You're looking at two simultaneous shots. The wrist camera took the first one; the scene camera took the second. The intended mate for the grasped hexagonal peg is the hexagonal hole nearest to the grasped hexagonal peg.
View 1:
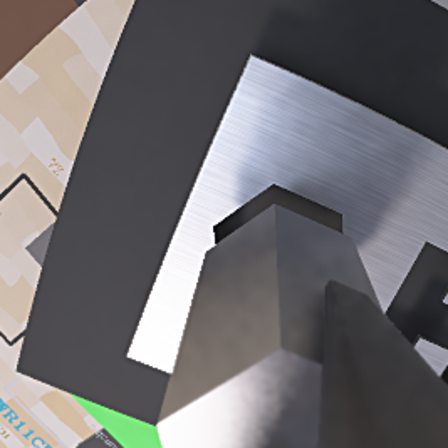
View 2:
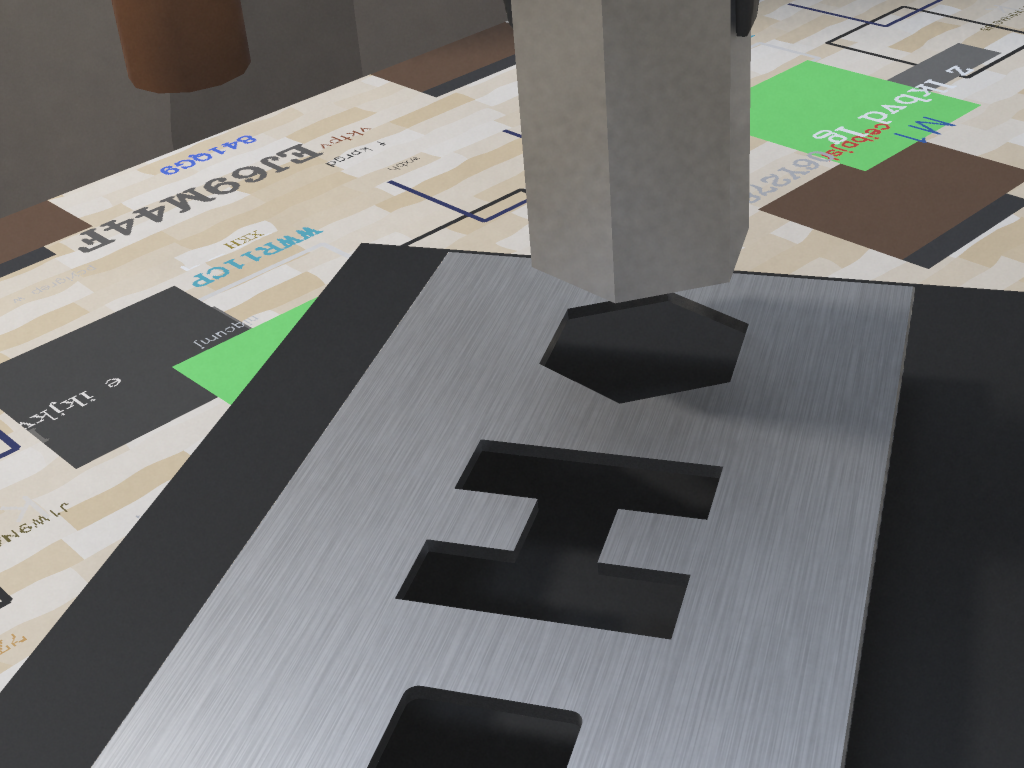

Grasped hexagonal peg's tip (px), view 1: (282, 283)
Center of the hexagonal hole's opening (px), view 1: (281, 255)
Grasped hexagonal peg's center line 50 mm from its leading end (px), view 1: (289, 394)
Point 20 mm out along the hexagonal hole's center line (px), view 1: (282, 282)
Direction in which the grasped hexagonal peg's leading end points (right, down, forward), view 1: [0.00, -0.44, 0.90]
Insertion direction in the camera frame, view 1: [0.00, -0.44, 0.90]
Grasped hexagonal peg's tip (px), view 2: (641, 247)
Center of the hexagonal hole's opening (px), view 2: (645, 343)
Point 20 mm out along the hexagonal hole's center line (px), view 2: (642, 251)
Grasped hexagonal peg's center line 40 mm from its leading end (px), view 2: (634, 38)
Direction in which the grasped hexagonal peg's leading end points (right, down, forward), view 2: [0.08, 0.84, 0.53]
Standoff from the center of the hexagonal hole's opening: 20.8 mm
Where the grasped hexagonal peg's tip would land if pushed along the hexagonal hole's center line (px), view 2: (644, 343)
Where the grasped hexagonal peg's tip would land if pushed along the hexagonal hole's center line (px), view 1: (280, 255)
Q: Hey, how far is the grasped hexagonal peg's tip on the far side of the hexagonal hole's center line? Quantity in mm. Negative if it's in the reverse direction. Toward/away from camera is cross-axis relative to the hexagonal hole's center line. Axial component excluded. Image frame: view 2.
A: 0.1
